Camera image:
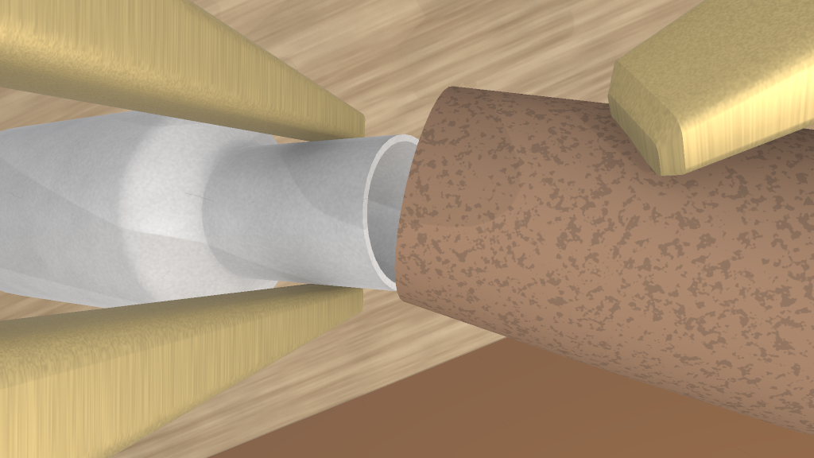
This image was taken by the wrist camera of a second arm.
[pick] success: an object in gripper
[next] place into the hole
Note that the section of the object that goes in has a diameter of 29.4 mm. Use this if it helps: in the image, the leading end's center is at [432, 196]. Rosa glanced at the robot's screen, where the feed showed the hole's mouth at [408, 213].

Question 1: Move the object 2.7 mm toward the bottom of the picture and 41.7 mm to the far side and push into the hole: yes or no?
No. Tilt the object's tail end 12.8° toward the top of the picture and 16.5° to the near side, pivoting on its leading end. Then make that move, and slide it straight in.
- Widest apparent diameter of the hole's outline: 144 px
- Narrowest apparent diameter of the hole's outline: 74 px
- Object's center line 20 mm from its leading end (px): [598, 233]
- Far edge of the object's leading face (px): [452, 191]
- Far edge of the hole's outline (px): [441, 212]
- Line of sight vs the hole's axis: 58.9°
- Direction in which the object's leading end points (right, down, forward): [-0.94, -0.23, 0.24]
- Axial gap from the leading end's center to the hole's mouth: 28.6 mm
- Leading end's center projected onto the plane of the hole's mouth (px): [263, 198]
